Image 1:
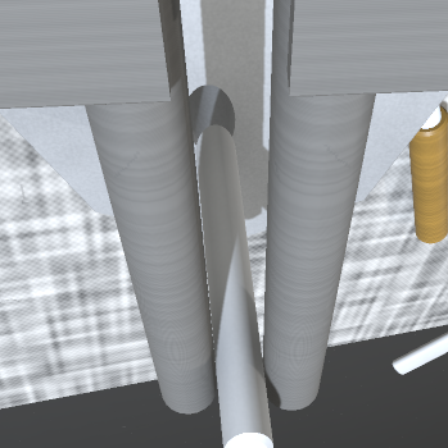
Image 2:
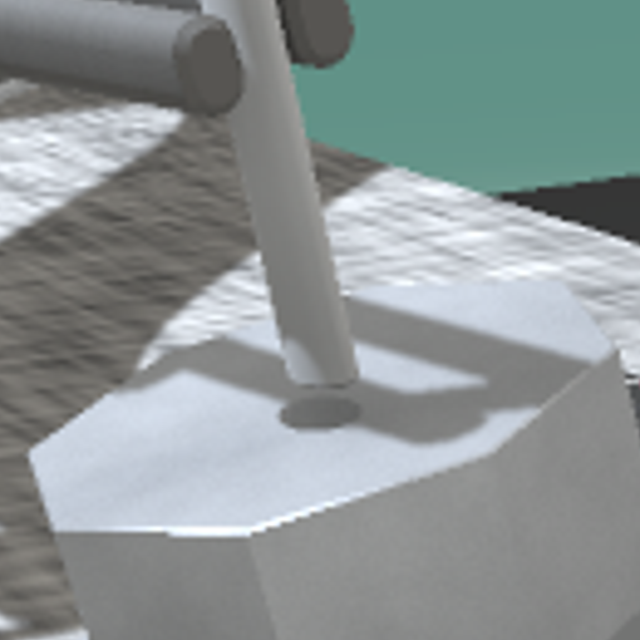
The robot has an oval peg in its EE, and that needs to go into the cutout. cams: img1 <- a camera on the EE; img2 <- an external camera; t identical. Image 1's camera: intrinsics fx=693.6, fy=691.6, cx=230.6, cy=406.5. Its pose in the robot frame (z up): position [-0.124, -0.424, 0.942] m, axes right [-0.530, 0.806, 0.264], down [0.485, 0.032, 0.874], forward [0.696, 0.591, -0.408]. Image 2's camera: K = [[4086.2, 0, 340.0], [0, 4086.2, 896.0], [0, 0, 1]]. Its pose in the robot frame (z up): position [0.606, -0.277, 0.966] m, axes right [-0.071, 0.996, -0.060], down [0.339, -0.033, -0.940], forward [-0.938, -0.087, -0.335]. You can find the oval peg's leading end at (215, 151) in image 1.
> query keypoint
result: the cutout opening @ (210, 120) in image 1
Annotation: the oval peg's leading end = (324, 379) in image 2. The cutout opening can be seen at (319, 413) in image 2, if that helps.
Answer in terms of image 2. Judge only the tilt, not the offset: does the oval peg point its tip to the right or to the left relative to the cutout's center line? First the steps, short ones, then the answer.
Tip at (324, 379)
50 mm back along its center line: (255, 77)
If it were straight, that would be at (239, 85)
The difference has a component of 17.0 px to the right
At about 6.42 px/mm, that's 17.0 / 6.42 = 2.6 mm
Its rear end leans asin(2.6 / 50) = 3° that way, so its tip points to the left
Answer: Left
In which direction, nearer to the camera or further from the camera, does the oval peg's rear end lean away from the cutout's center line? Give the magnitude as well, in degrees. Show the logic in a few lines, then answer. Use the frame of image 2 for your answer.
If it were straight, the oval peg would be seen about 71° from end-on
It's seen about 73° from end-on
Its rear end leans 73 - 71 = 2° further from the camera, so its tip points nearer to the camera
Answer: Further, 2°
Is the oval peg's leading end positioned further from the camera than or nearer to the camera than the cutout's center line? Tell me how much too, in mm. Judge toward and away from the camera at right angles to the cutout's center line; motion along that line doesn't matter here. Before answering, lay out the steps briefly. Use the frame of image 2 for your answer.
Image 2: tip at (324, 379), cutout at (319, 413)
Image 1: tip at (215, 151), cutout at (210, 120)
Let g be the gap along the axis, d the offset away from image 2's camera, and s the offset to the right in image 2
s ≈ 2.4 mm
In image 2 it looks 5.0 mm out along the axis: 0.94 g + 0.33 d = 5.0
In image 1 it looks 6.6 mm out along the axis: 0.68 g - 0.67 d + 0.3 s = 6.6
Solving: g = 6.2 mm, d = -2.5 mm
Answer: Nearer, 2.5 mm
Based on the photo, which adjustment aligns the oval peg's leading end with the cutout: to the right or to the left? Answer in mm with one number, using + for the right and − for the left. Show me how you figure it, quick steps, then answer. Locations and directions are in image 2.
Tip at (324, 379), cutout at (319, 413)
Gap along the axis ≈ 6.2 mm
Pushed straight in, it lands at (334, 414)
Its miss has a component of 14.8 px to the right
Scale that way ≈ 6.18 px/mm
Offset = 14.8 / 6.18 = 2.4 mm
Answer: -2.4
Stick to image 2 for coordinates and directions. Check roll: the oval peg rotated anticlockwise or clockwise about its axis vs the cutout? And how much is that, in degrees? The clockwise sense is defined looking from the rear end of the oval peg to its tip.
Clockwise, 1°
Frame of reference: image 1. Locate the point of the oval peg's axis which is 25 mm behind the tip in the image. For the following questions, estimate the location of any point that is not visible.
(225, 237)
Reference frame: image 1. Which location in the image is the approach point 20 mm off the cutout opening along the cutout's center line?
(211, 187)
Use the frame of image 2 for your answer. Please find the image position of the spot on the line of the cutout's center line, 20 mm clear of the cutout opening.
(286, 299)
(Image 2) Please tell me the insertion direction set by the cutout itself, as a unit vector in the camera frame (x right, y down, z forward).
[0.26, 0.86, 0.44]
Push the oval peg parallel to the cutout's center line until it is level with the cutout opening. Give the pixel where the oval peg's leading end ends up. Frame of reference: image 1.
(215, 131)
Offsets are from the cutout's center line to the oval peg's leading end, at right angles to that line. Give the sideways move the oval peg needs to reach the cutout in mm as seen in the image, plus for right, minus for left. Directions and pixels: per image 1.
-1.2 mm
